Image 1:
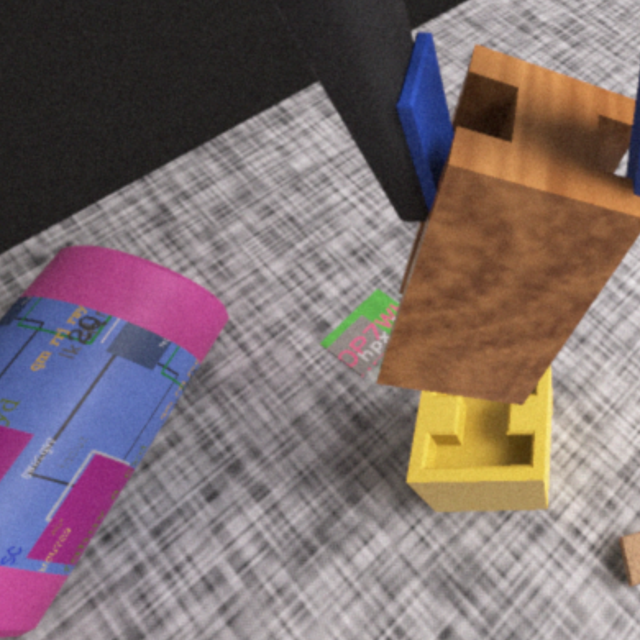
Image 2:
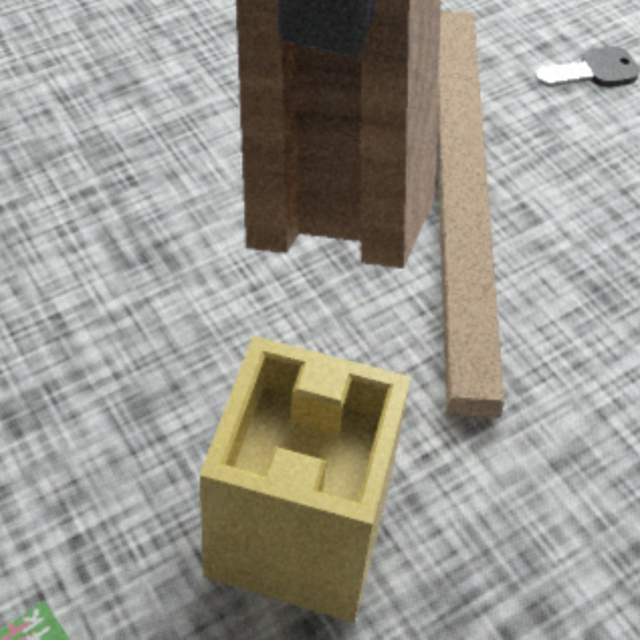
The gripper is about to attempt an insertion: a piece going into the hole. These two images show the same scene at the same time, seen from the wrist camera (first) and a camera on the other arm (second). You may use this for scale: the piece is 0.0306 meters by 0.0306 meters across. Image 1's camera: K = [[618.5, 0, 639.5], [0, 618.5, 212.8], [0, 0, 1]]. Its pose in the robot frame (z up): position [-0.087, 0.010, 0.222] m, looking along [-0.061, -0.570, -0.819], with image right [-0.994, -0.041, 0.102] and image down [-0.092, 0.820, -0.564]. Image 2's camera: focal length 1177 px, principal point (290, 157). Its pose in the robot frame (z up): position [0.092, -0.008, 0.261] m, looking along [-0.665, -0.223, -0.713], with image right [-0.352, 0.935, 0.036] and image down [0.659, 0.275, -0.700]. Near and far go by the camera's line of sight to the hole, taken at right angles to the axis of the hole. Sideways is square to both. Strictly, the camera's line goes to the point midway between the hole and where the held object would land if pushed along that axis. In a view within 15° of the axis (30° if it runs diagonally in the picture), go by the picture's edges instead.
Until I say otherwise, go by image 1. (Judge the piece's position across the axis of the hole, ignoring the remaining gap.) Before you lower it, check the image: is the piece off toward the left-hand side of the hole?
No
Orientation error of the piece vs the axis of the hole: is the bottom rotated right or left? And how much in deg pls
left, 21.9°
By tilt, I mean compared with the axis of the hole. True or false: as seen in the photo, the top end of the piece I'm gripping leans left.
False
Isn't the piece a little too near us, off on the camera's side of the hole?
Yes
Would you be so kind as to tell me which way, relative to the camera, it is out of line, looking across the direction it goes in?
Toward the camera
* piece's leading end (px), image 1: (462, 332)
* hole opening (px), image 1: (483, 413)
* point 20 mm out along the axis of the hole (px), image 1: (476, 393)
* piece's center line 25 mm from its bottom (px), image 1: (492, 268)
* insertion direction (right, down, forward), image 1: [-0.10, 0.56, 0.82]
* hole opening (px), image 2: (309, 424)
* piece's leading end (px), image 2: (343, 222)
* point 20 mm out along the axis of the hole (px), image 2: (313, 376)
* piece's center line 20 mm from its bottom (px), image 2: (343, 128)
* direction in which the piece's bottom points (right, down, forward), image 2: [0.02, 0.91, 0.41]
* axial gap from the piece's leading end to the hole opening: 71 mm
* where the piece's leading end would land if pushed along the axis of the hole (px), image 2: (323, 417)
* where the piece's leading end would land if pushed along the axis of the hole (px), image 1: (491, 422)
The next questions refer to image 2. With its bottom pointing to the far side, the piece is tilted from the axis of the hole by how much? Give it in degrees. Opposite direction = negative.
-21.3
